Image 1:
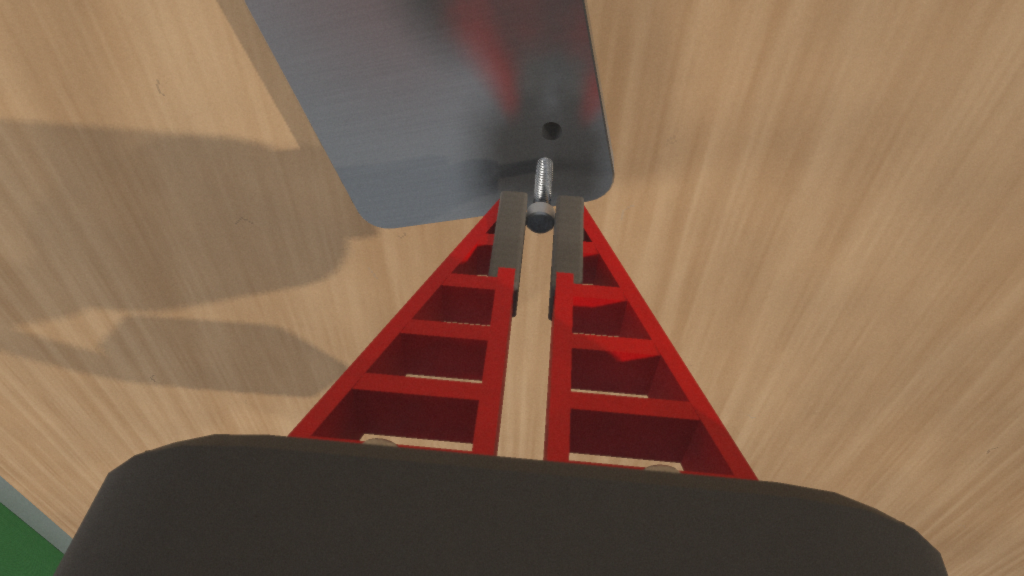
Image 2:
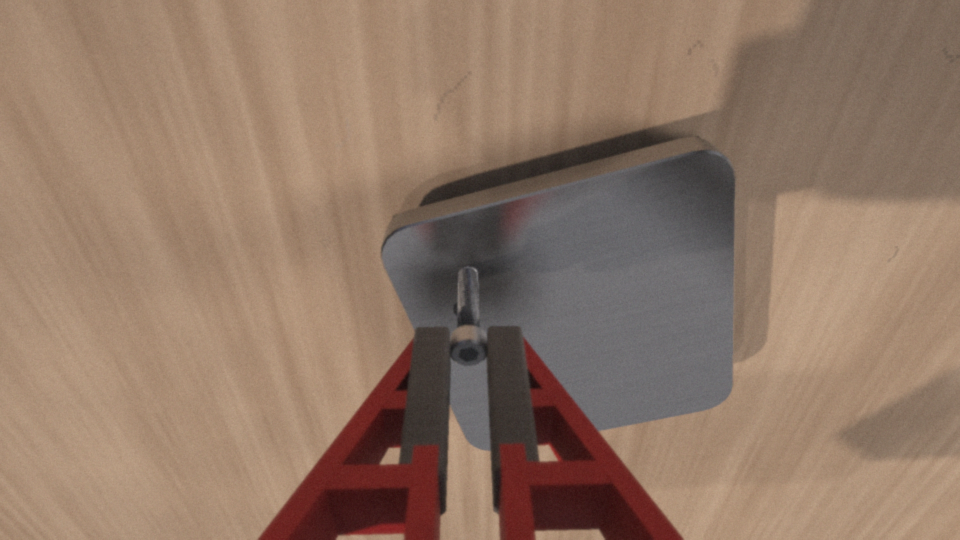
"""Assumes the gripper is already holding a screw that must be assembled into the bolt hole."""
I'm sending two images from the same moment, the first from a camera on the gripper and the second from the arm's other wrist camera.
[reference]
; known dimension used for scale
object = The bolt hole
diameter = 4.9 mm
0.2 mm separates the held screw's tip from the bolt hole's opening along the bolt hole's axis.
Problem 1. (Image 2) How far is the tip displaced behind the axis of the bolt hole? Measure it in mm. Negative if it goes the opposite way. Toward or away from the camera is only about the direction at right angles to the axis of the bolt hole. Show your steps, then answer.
Image 2: tip at [468, 274], bolt hole at [464, 309]
Image 1: tip at [545, 164], bolt hole at [551, 131]
Let g be the gap along the axis, d the offset away from image 2's camera, and s the offset to the right in image 2
s ≈ 0.8 mm
In image 2 it looks -6.9 mm out along the axis: 0.64 g + 0.77 d = -6.9
In image 1 it looks 7.7 mm out along the axis: 0.56 g - 0.83 d - 0.01 s = 7.7
Solving: g = 0.2 mm, d = -9.1 mm
Answer: -9.1
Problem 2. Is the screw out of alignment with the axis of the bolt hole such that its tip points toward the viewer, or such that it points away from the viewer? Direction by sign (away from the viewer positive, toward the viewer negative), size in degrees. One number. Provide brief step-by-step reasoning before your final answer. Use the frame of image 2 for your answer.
If it were straight, the screw would be seen about 36° from end-on
It's seen about 37° from end-on
Its back end leans 37 - 36 = 1° away from the viewer, so its tip points toward the viewer
Answer: -1
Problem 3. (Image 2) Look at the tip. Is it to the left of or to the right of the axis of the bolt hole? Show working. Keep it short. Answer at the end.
Tip at [468, 274], bolt hole at [464, 309]
Gap along the axis ≈ 0.2 mm
Pushed straight in, it lands at [468, 273]
Its miss has a component of 3.7 px to the right
Scale that way ≈ 4.92 px/mm
Offset = 3.7 / 4.92 = 0.8 mm
Answer: right
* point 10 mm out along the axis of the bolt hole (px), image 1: [549, 157]
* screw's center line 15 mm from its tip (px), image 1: [541, 203]
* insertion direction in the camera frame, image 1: [0.08, -0.73, 0.68]
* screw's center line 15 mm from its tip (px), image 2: [468, 325]
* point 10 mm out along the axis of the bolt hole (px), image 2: [464, 342]
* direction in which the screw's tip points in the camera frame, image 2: [-0.03, -0.60, 0.80]
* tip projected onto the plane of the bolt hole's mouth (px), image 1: [545, 163]
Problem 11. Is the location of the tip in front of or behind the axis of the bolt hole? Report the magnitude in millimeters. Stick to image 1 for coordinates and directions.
behind, 9.1 mm
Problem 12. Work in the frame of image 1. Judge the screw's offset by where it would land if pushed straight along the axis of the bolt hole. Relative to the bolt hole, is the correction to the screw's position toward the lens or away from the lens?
Toward the lens
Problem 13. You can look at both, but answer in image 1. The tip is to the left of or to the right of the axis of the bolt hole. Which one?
left
